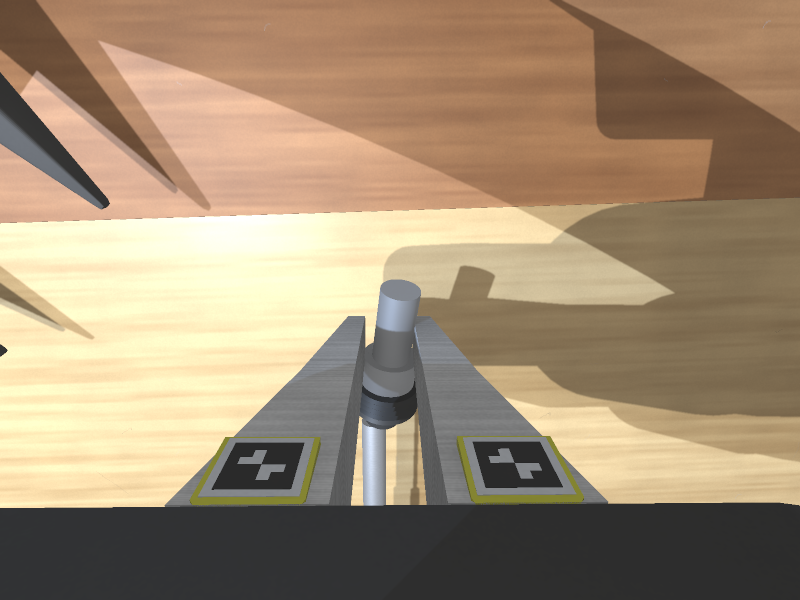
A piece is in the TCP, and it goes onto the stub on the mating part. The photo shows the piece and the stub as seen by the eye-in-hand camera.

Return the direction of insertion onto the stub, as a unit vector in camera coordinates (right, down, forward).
[-0.01, 0.95, 0.32]

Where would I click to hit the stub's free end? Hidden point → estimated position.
(373, 420)

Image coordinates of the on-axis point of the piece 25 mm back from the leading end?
(389, 368)

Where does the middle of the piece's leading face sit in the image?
(381, 416)

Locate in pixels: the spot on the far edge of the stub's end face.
(373, 413)

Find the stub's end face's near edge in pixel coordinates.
(373, 427)

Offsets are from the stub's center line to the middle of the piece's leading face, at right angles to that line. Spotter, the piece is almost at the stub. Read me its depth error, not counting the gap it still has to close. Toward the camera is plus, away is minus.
+2.9 mm

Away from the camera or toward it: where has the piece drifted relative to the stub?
Toward it

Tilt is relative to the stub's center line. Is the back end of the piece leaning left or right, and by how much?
Right, 6°

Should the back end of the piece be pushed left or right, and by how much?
Left, 6°

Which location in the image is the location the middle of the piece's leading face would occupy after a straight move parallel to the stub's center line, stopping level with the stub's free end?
(381, 424)

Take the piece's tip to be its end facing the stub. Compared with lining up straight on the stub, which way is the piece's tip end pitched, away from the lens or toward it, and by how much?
Away from the lens, 14°

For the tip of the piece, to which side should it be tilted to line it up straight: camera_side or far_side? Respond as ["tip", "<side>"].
["tip", "camera_side"]
